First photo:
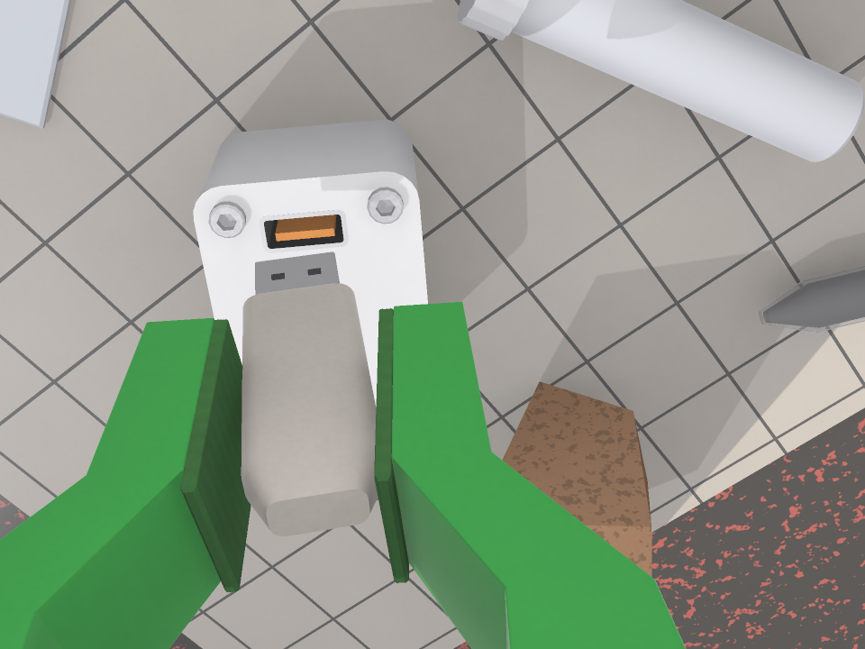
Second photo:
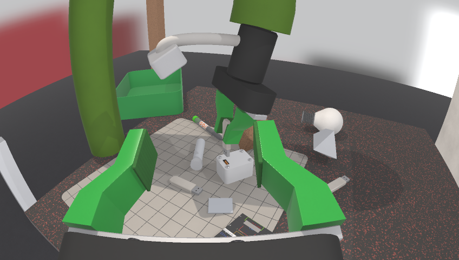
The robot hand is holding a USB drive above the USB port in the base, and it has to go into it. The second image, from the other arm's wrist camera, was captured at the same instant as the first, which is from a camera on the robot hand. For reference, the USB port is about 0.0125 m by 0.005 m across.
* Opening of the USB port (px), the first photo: [304, 231]
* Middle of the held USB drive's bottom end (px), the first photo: [296, 269]
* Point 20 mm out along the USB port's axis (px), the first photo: [295, 286]
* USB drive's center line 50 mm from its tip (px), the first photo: [316, 488]
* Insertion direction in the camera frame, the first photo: [-0.06, -0.48, 0.87]
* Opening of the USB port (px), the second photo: [226, 162]
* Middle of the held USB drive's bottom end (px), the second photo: [226, 155]
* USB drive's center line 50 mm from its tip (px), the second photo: [226, 122]
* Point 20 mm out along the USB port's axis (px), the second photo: [225, 150]
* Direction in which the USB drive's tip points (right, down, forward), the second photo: [-0.01, 0.92, 0.39]
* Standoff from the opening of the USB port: 13 mm
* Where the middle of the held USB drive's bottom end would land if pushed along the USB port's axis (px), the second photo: [226, 162]
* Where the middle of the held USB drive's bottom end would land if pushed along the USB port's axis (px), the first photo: [302, 235]
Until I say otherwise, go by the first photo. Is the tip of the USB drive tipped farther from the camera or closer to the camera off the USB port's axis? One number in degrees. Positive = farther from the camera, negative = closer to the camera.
-2
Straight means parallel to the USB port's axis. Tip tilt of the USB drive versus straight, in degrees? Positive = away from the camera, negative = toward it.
-2°
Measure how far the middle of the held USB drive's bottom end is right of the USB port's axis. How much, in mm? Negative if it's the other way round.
0
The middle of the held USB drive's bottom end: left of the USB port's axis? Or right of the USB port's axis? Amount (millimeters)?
0 mm
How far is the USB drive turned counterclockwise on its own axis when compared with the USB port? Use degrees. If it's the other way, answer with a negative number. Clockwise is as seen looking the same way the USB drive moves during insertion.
0
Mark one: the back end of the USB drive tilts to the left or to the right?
right
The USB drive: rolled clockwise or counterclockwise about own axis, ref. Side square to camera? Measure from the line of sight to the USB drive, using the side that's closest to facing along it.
Counterclockwise
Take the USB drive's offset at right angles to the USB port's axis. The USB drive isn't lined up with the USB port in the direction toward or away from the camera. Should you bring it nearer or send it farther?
Nearer
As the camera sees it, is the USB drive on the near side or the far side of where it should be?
the far side
